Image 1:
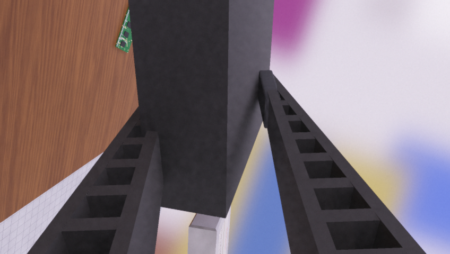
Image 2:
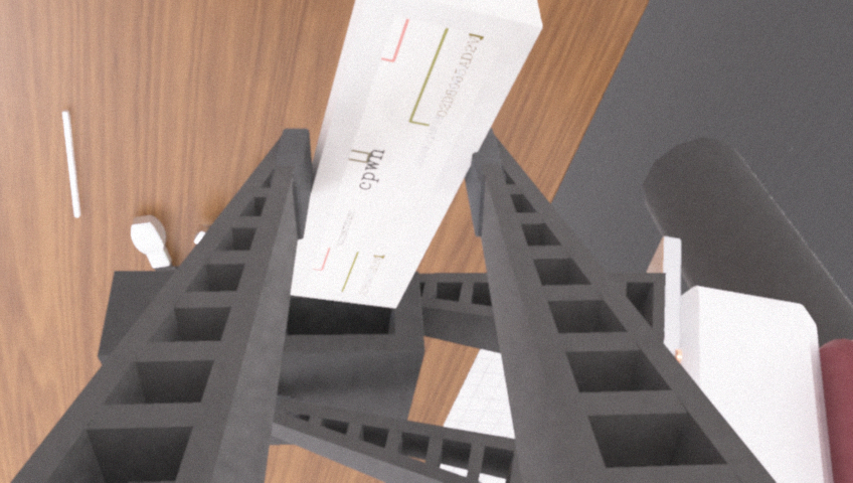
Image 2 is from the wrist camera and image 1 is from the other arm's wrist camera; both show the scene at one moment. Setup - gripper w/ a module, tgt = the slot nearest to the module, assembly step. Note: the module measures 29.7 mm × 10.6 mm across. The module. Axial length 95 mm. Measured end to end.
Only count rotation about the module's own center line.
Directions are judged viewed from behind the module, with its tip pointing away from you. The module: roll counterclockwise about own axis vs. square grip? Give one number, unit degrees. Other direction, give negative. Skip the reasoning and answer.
-0.3
